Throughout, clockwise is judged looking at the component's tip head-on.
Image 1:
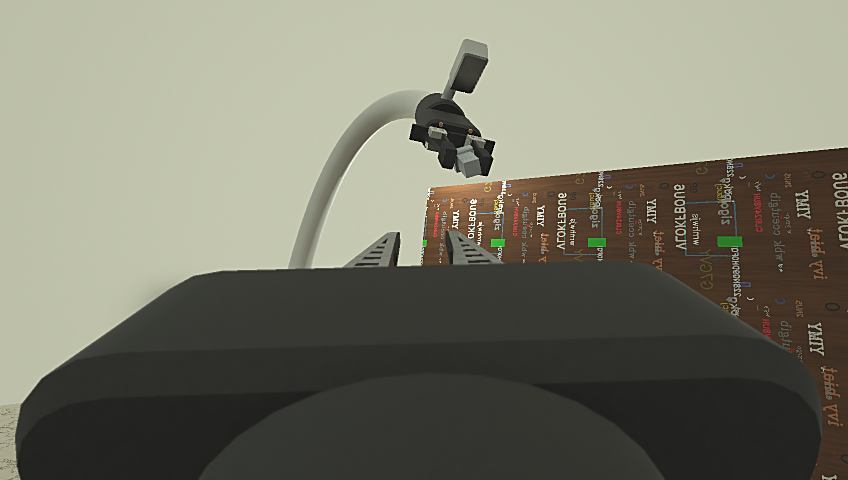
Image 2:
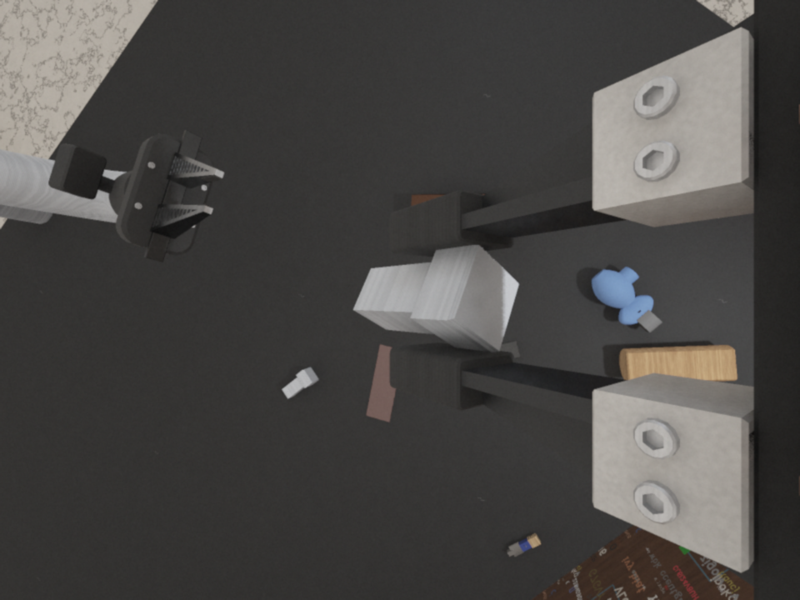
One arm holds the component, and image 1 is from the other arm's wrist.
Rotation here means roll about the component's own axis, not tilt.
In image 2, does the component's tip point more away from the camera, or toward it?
away
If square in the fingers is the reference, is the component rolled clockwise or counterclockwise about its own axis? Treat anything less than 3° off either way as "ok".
counterclockwise
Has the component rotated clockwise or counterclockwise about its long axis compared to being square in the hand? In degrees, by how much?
27° counterclockwise
